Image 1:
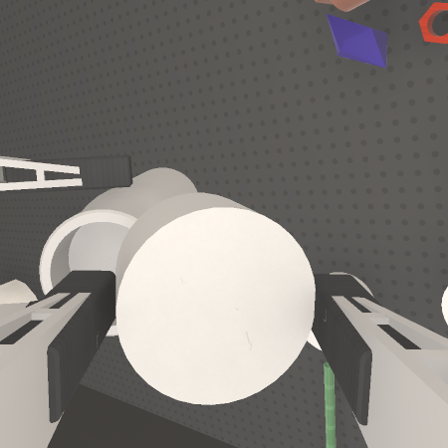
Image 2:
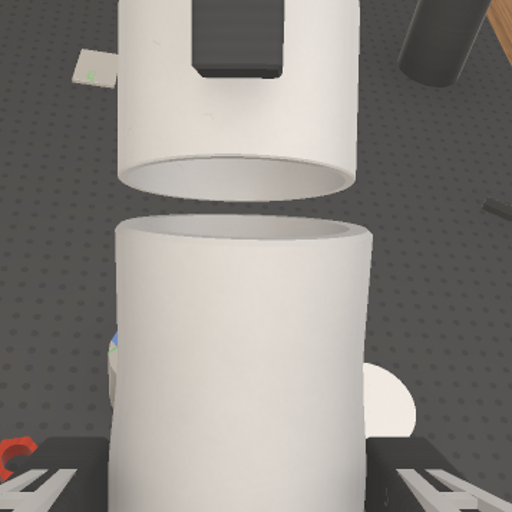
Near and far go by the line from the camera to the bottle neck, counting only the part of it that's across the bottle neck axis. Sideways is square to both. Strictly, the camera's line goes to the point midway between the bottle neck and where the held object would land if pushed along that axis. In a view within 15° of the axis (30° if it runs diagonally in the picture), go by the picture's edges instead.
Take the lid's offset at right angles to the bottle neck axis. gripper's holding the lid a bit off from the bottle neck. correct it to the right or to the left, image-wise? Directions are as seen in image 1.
to the left
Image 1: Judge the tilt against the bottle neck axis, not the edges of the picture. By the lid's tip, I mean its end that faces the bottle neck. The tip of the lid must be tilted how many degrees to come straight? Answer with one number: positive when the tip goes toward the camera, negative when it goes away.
+7.1°
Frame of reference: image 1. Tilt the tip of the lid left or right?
Right
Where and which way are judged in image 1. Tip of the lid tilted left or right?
Left
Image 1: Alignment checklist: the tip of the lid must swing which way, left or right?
right
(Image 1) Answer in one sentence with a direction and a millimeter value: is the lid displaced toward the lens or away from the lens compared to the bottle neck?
It is displaced 13 mm toward the lens.
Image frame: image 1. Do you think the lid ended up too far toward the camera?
Yes
